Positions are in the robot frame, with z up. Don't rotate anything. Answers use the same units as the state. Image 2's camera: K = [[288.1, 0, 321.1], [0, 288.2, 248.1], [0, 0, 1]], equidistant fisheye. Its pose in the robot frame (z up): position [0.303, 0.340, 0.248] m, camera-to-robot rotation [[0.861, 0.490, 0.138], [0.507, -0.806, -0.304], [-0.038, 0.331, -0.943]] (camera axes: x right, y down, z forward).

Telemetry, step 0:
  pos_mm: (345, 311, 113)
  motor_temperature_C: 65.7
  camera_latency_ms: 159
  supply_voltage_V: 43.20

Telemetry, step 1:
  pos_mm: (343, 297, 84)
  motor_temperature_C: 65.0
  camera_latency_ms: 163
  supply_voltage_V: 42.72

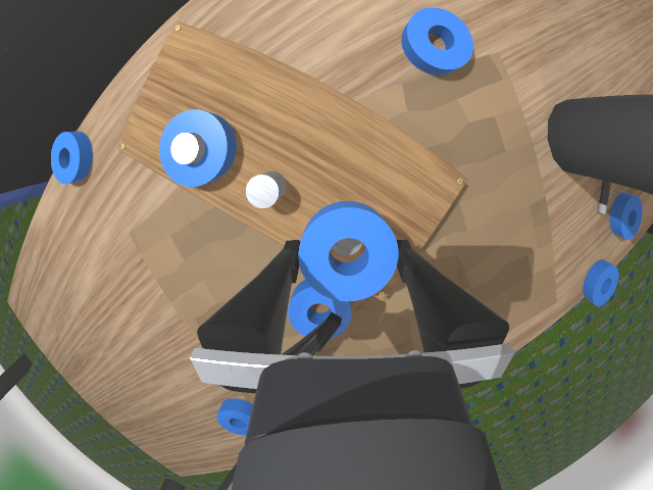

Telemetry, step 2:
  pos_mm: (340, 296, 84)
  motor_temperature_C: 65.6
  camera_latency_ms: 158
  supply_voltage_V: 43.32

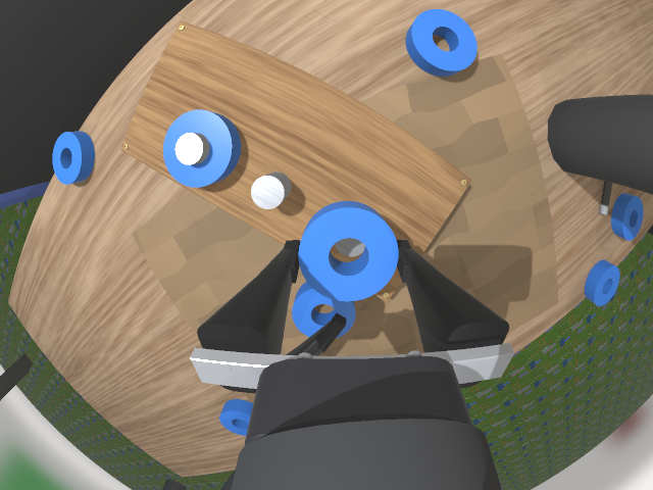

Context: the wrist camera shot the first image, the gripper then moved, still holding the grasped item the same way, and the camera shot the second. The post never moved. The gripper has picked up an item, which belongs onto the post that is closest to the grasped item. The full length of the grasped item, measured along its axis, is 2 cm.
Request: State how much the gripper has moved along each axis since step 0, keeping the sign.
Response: (-5, -15, -29)
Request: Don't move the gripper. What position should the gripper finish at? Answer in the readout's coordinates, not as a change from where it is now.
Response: (340, 296, 84)
